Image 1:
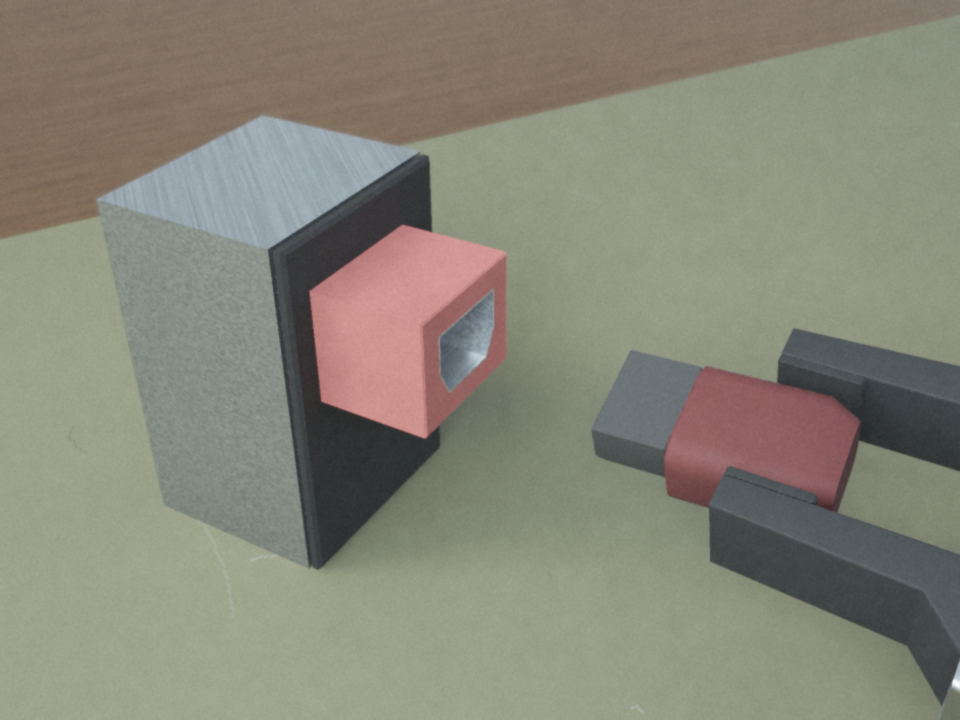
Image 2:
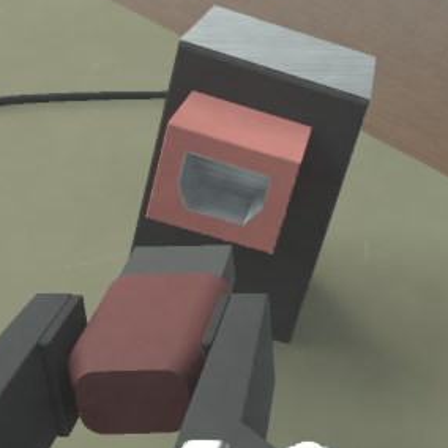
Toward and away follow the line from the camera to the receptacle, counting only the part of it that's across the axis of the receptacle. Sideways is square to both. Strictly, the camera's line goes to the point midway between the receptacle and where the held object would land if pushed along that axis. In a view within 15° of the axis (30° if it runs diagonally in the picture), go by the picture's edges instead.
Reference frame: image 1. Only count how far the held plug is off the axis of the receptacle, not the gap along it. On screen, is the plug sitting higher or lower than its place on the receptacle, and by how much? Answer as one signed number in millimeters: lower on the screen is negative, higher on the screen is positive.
-4.2 mm

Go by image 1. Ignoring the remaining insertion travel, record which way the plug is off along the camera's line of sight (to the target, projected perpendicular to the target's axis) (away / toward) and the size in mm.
Away, 3.7 mm

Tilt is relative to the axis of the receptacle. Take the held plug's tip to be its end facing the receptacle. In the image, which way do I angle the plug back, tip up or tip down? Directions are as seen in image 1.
Tip up

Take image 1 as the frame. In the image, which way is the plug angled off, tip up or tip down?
Tip down

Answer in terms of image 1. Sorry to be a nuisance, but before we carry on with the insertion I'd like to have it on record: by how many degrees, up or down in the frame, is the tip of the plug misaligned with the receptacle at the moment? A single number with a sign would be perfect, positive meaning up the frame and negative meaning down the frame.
-2°
